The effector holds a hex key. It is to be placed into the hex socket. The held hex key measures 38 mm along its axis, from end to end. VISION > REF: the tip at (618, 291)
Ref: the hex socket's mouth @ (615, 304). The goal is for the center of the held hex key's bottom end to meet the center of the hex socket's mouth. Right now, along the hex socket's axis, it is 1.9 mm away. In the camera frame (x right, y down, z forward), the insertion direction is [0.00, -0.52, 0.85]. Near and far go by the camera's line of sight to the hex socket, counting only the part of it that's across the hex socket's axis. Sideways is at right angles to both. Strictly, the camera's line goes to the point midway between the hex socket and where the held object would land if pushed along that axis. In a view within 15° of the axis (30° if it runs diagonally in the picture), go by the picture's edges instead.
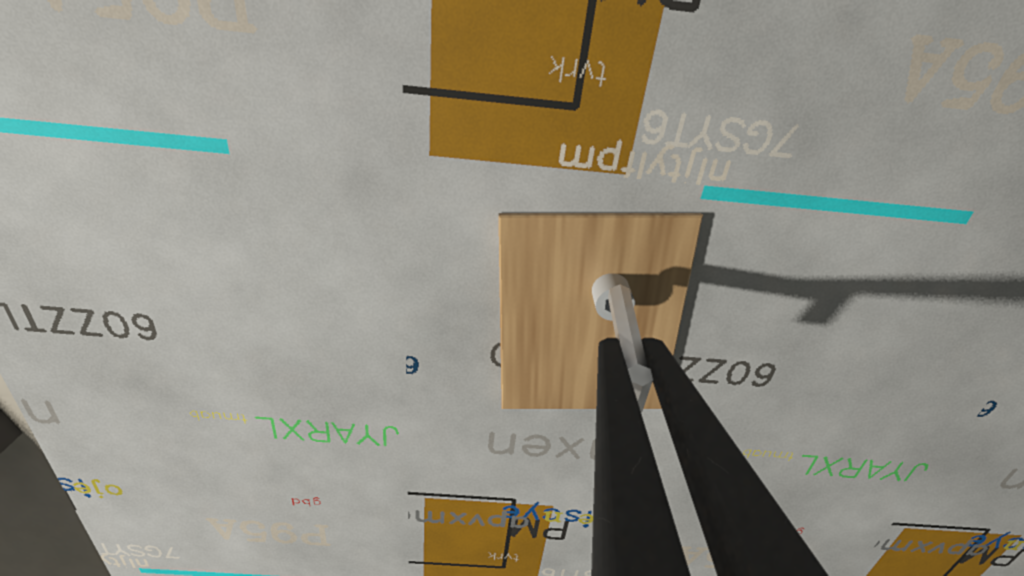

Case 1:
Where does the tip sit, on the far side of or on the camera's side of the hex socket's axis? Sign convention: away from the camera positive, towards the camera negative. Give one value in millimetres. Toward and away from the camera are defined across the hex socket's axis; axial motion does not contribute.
-6.0
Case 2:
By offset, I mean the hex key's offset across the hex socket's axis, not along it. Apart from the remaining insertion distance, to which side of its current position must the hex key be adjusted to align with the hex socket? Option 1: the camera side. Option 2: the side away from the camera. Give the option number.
2
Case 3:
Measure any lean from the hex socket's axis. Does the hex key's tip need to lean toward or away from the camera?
It needs to lean away from the camera.
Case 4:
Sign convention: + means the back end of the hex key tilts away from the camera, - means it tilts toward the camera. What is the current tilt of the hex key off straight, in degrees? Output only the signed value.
+13
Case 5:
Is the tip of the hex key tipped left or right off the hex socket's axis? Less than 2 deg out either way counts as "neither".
Right
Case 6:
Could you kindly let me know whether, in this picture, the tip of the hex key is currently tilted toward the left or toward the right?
The tip is tilted toward the right.
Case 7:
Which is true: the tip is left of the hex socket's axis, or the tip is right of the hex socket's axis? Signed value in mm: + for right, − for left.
2.3
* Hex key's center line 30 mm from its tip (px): (634, 368)
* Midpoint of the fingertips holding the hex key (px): (629, 342)
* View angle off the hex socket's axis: 35 deg
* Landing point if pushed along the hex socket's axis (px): (617, 288)
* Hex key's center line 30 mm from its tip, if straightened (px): (637, 349)
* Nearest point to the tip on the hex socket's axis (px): (616, 307)
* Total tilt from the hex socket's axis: 14 deg
